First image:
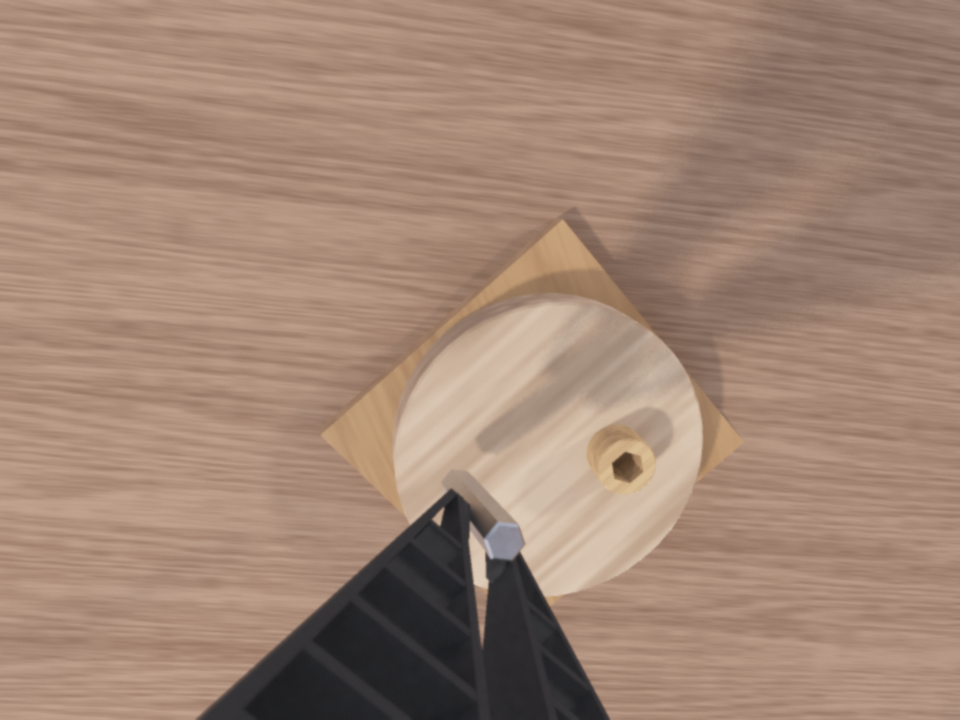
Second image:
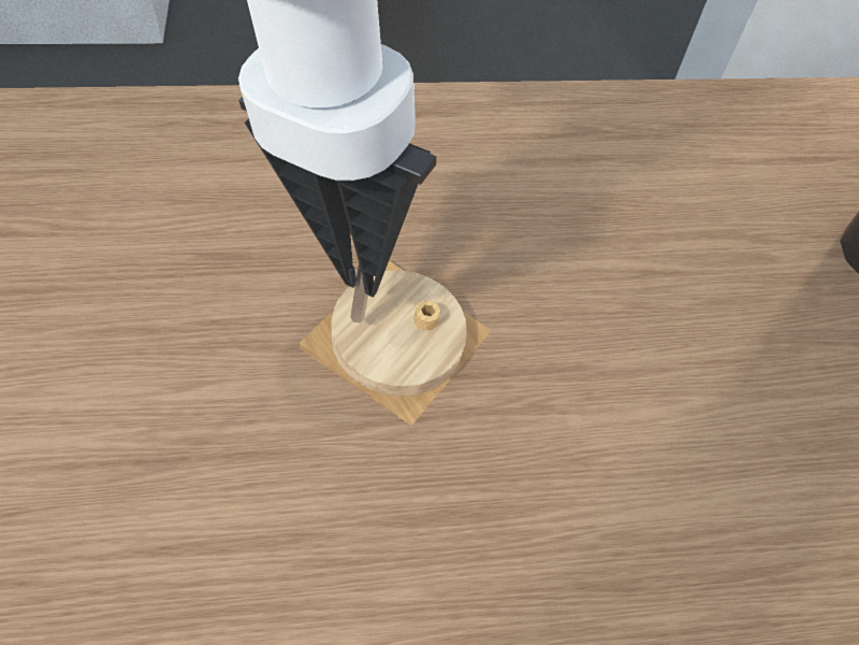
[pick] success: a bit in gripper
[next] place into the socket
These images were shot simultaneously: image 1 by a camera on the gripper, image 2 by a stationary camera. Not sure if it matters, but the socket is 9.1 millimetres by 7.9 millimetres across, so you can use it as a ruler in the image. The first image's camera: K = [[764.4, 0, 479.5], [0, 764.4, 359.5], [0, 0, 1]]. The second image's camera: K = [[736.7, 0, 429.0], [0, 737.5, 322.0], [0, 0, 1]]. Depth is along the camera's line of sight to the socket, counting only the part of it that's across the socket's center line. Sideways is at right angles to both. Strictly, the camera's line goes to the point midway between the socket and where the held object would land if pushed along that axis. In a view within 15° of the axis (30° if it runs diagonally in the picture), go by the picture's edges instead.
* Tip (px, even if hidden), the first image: [456, 483]
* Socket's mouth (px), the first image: [627, 467]
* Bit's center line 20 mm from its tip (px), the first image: [475, 506]
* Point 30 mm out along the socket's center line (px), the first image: [672, 521]
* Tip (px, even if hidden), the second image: [357, 318]
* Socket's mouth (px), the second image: [428, 310]
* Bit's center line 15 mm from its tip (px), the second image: [360, 301]
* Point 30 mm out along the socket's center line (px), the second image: [434, 282]
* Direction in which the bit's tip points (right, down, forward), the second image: [-0.18, 0.67, 0.72]
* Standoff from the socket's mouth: 1.8 mm
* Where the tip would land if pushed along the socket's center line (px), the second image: [357, 320]
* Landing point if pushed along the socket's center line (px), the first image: [455, 480]

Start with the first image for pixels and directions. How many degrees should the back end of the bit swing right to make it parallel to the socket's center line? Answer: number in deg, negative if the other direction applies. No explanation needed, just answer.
-9

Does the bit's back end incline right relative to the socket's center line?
Yes

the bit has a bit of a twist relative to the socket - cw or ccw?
ccw

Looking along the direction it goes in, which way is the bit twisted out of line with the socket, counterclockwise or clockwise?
It's twisted 6° counterclockwise out of line.

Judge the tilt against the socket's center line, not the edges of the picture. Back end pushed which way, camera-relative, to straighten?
Away from the camera.
